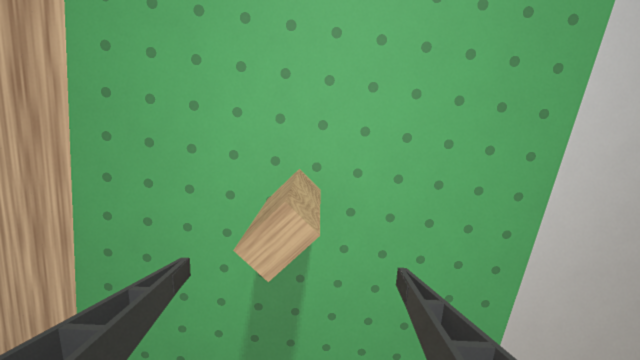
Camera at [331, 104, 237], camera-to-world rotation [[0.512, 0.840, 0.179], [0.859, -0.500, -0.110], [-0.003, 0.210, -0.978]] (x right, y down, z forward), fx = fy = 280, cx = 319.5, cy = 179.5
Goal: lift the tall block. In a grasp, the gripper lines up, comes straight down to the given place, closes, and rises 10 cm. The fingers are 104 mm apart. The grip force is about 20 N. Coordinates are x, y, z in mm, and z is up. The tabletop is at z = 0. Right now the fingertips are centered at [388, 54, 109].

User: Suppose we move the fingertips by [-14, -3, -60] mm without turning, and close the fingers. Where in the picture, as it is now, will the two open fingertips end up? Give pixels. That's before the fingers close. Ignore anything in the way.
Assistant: [213, 209] and [360, 215]

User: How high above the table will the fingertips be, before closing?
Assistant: 49 mm

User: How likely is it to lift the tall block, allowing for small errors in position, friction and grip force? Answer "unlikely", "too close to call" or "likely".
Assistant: likely
